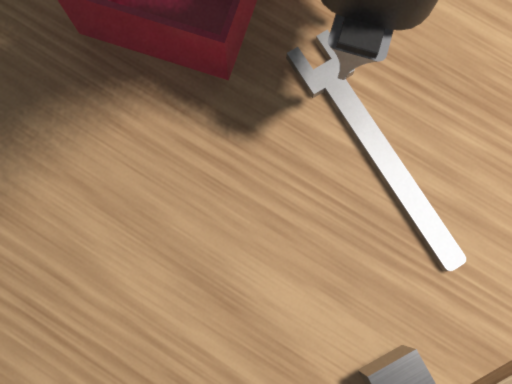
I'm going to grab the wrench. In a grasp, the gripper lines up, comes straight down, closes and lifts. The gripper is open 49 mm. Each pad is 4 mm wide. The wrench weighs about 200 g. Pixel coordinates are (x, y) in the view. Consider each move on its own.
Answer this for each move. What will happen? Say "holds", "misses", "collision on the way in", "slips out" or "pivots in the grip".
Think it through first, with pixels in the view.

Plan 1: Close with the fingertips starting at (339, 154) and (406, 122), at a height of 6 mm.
Way in: clear.
The fingers overlap it by 3 mm from their tips.
Width at the pads: 14 mm
Once gripped, the pads press on it about 5° from head-on.
Weight: about 200 g
Center of mass: (371, 141), 1 mm horizontally from the middle of where it's gripped
The pads can hold that.
Answer: holds

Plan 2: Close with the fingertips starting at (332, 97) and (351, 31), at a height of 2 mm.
Way in: a finger hits the wrench at (331, 93).
Answer: collision on the way in
